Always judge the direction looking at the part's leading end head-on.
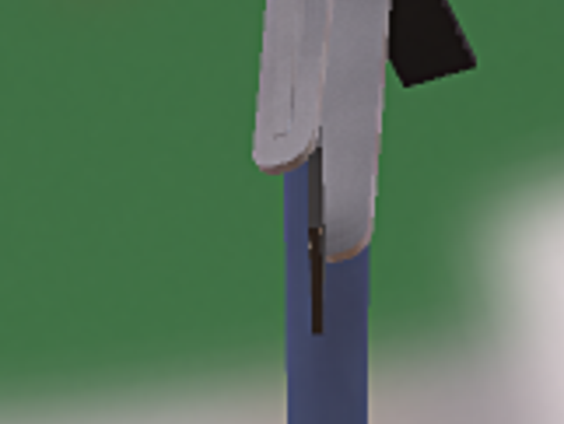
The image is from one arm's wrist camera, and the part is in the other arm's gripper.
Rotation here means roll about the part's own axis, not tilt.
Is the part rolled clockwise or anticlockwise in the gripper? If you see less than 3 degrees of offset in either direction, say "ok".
clockwise

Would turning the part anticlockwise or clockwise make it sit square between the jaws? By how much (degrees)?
anticlockwise, 24 degrees
